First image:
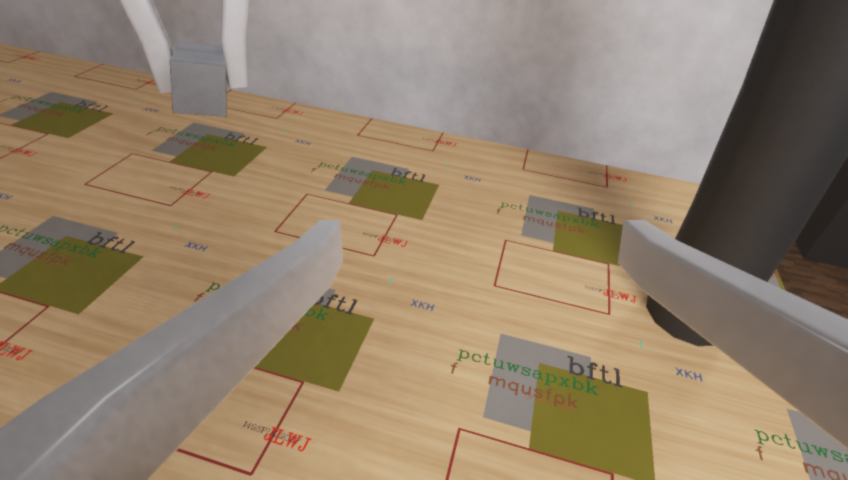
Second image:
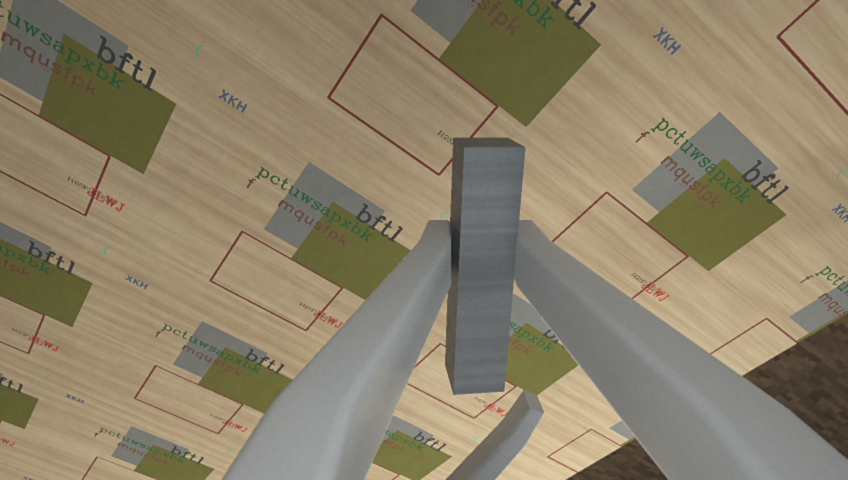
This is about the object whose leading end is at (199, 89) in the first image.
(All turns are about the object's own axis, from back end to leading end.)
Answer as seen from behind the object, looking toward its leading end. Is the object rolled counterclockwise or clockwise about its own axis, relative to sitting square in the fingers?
counterclockwise
